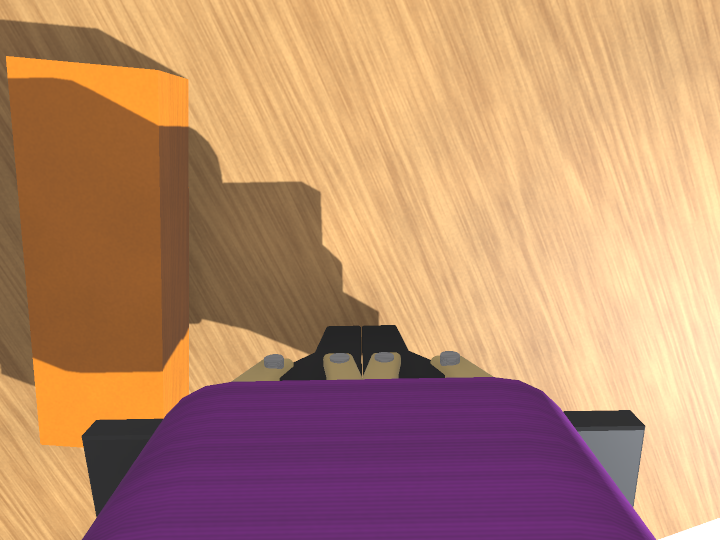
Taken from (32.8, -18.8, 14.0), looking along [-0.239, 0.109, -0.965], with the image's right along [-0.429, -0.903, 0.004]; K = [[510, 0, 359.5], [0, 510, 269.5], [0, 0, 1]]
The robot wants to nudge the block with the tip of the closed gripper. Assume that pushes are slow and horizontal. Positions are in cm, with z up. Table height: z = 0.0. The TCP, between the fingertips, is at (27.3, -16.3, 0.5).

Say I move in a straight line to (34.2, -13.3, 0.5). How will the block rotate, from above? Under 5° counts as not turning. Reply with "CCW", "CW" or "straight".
CCW
